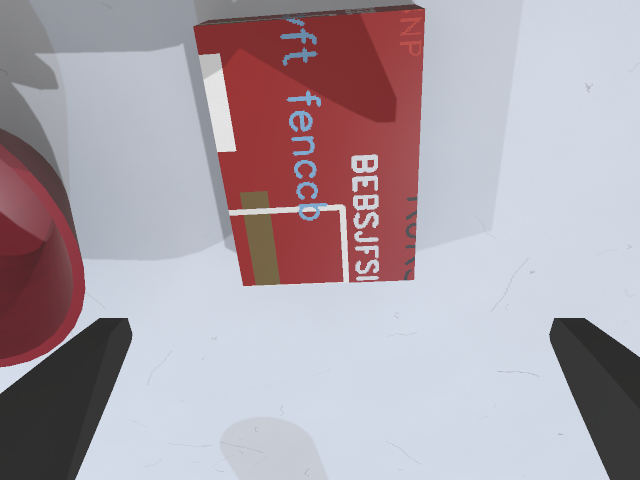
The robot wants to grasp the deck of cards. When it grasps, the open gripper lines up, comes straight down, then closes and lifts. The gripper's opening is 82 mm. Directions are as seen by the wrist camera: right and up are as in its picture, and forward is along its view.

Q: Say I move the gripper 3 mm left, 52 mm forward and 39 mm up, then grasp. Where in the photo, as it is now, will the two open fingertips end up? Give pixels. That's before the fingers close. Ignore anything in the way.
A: [188, 168] and [454, 165]

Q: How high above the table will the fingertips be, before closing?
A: 10 mm

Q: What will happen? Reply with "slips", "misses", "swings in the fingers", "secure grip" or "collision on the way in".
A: secure grip

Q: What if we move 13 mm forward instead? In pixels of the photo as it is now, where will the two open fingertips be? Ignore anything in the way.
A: [153, 315] and [522, 315]
